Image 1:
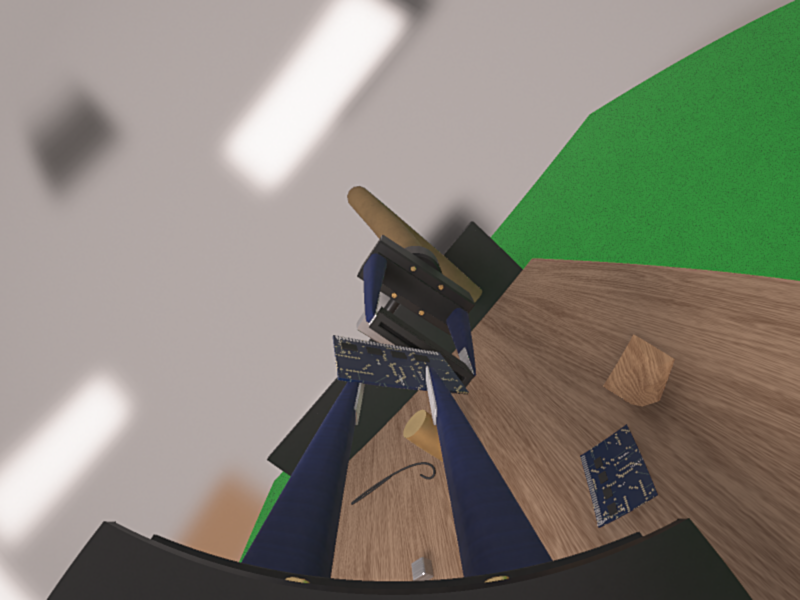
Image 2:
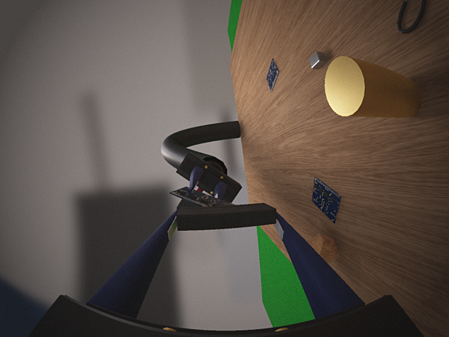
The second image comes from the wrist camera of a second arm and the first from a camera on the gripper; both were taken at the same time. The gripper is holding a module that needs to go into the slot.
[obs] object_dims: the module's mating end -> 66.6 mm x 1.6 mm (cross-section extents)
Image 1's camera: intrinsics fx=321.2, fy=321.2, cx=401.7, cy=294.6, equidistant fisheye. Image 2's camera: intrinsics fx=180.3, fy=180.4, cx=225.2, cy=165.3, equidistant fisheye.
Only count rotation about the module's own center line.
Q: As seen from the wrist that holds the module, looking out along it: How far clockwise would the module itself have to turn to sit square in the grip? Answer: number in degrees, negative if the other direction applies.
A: -17
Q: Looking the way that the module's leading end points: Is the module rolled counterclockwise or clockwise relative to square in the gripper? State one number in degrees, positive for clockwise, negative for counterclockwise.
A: 17
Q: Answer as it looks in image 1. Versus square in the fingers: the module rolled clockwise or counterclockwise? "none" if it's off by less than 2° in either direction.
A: clockwise
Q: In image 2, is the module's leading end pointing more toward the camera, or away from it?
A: toward
